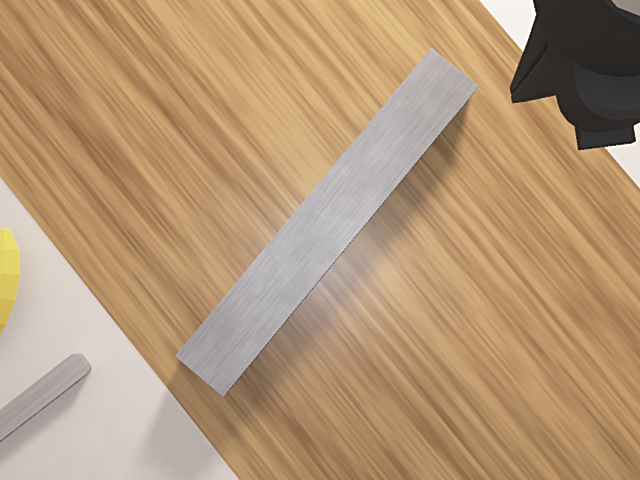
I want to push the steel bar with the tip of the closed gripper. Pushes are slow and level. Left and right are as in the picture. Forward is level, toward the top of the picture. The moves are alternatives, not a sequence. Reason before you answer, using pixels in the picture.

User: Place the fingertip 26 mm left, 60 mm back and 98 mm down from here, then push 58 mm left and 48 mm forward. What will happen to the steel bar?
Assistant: Center of mass: (328, 221)
Path: (446, 214) to (364, 147)
Looking along the push, its line passes 57 mm right of the center of mass.
Pushing on the right turns it counterclockwise.
Answer: It slides, and turns counterclockwise by about 15° (seen from above).

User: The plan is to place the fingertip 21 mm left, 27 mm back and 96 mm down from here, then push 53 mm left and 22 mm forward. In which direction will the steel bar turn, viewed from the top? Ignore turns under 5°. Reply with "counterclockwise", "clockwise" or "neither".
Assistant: Center of mass: (328, 221)
Path: (453, 167) to (378, 137)
Looking along the push, its line passes 69 mm right of the center of mass.
Pushing on the right turns it counterclockwise.
Answer: counterclockwise

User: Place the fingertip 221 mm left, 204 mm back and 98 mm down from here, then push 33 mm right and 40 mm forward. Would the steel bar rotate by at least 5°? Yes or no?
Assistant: Center of mass: (328, 221)
Path: (169, 419) to (217, 361)
Looking along the push, its line passes 2 mm right of the center of mass.
That leaves almost no lever to turn it.
Answer: No
